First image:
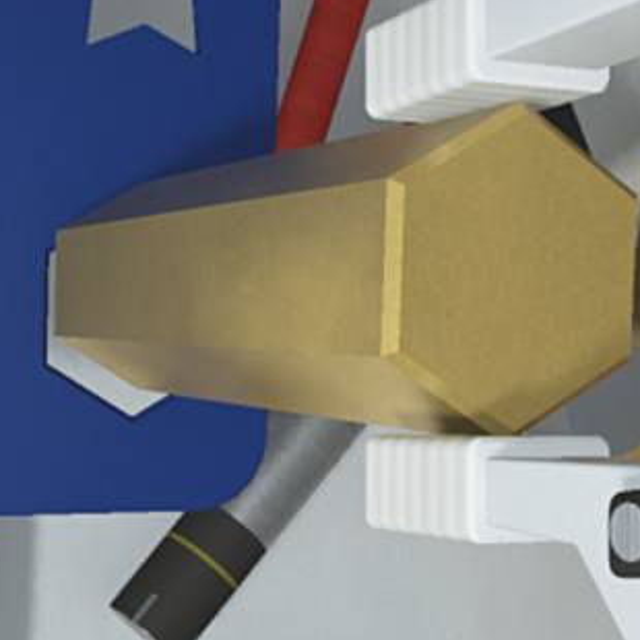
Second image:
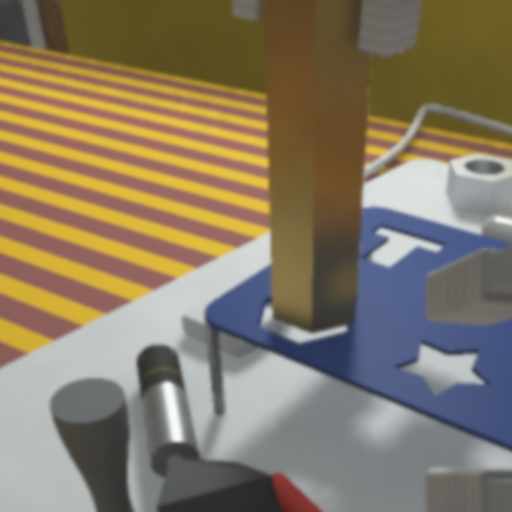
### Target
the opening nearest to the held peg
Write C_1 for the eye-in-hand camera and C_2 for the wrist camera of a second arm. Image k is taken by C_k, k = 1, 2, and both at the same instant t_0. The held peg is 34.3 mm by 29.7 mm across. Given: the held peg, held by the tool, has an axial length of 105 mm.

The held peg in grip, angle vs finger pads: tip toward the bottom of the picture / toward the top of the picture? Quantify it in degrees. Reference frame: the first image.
Up, 4.0 deg

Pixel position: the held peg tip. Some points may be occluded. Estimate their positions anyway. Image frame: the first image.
(137, 286)

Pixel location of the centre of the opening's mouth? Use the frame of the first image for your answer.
(138, 311)

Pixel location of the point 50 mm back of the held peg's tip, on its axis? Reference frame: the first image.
(271, 281)

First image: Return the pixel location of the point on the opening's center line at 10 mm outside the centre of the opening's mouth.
(160, 311)

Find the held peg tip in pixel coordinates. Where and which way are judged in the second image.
(315, 310)

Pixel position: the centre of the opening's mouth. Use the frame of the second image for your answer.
(304, 313)

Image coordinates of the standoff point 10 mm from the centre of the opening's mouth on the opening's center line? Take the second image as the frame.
(305, 289)

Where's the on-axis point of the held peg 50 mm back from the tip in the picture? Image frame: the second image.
(317, 174)

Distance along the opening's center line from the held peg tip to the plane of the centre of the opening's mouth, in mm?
2 mm

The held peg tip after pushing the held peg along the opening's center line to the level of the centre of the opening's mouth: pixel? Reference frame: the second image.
(315, 316)

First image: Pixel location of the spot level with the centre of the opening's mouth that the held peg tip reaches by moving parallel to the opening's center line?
(132, 286)
